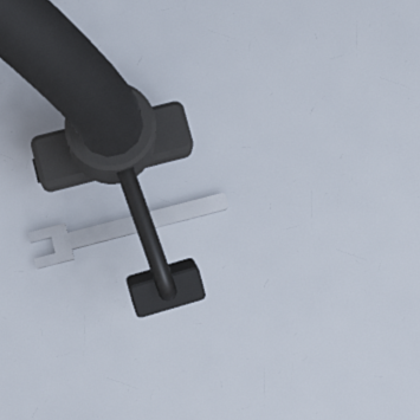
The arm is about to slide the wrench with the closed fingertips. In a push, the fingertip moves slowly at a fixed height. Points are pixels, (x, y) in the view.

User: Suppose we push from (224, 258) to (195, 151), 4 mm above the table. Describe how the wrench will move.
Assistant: It slides, and turns counterclockwise by about 30° (seen from above).
